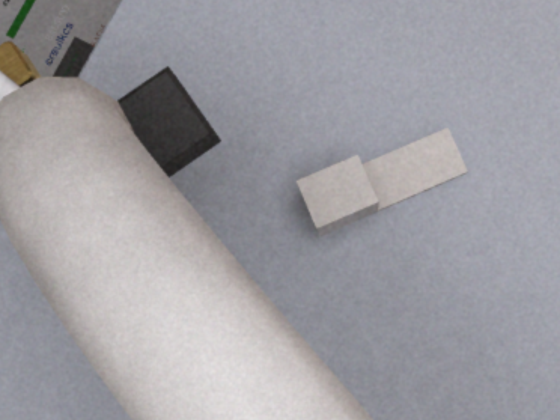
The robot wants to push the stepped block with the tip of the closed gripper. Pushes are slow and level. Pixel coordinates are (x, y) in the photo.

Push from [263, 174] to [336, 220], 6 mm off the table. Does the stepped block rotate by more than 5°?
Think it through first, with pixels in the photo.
In the photo, it goes mostly right.
The center of mass is at [356, 190].
The push's line passes below the center of mass.
Pushing right, below the center of mass, turns it counterclockwise.
Answer: Yes.
